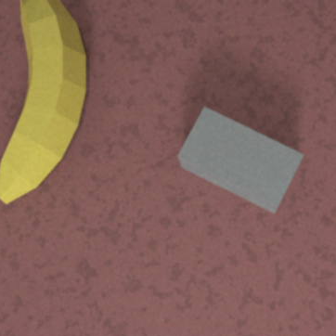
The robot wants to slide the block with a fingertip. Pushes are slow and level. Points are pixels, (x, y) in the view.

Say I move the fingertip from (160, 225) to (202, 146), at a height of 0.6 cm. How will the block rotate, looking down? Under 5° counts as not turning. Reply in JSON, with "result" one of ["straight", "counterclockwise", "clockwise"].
{"result": "clockwise"}
